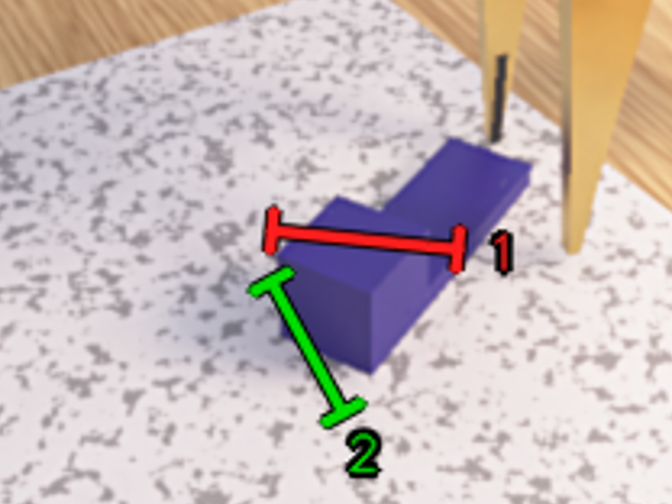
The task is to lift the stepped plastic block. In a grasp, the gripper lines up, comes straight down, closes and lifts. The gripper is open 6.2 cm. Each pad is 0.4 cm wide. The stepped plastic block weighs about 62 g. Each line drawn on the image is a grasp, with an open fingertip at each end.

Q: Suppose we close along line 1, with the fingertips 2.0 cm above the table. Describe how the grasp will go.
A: A finger catches its edge, and pushes it aside.
